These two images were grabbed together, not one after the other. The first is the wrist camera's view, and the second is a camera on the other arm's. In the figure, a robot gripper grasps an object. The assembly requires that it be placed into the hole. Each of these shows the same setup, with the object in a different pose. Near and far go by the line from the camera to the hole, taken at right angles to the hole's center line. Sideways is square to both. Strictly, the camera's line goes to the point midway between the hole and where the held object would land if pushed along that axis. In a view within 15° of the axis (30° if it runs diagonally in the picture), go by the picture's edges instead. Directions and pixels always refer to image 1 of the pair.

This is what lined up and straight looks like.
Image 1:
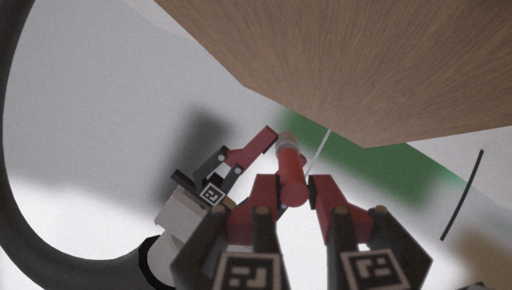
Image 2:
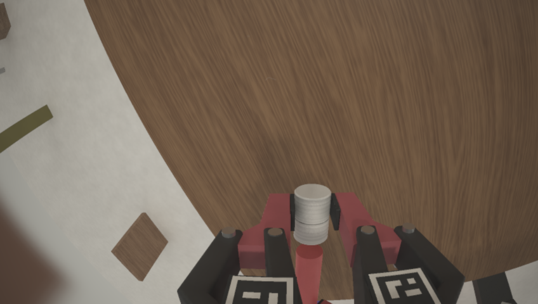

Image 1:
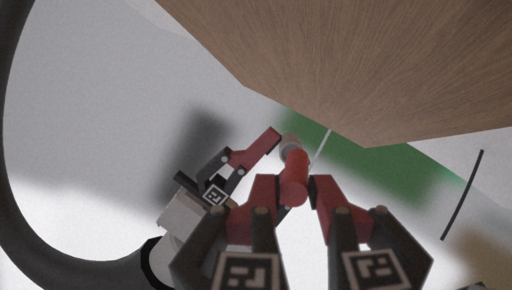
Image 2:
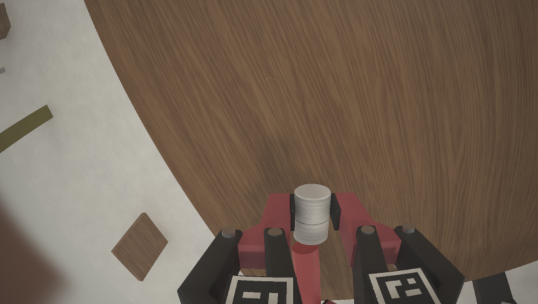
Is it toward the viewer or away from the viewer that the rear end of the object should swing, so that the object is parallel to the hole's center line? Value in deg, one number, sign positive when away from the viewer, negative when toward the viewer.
2.4
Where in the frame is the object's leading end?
[297, 158]
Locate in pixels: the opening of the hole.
[291, 154]
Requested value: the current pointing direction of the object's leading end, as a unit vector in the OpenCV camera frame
[0.20, -0.31, 0.93]

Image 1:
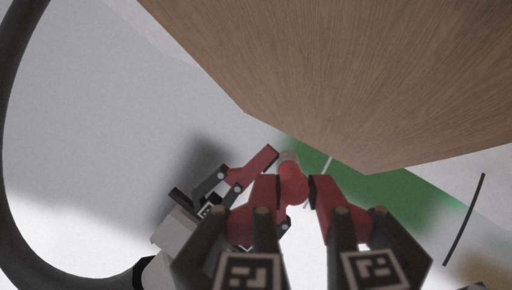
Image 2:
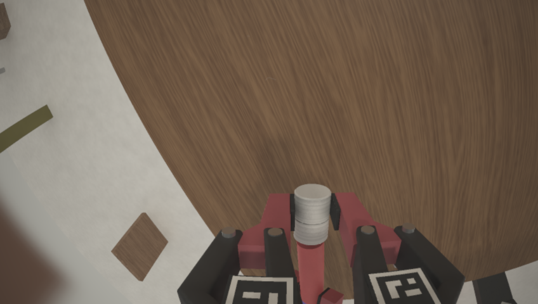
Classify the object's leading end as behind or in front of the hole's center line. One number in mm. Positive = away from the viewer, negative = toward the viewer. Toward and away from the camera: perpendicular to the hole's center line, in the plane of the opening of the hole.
0
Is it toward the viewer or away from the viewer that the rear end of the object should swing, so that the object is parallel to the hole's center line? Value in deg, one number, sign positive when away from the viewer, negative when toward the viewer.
7.0
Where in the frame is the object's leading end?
[289, 172]
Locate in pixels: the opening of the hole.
[289, 170]
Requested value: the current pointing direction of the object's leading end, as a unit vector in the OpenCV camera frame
[0.08, -0.09, 0.99]

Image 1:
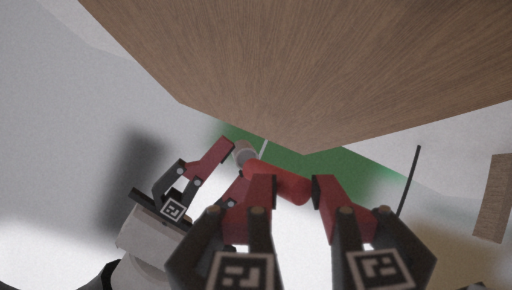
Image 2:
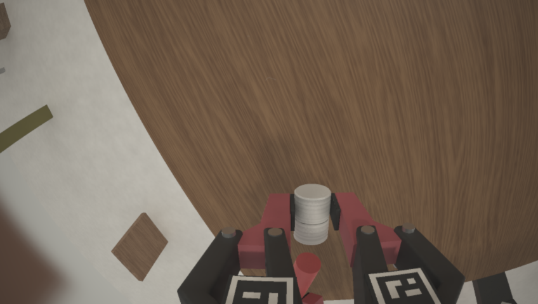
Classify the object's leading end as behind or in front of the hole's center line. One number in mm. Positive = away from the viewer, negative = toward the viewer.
0
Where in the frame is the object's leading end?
[252, 168]
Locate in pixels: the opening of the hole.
[247, 159]
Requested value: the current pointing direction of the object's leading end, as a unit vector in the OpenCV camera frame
[-0.51, -0.15, 0.85]
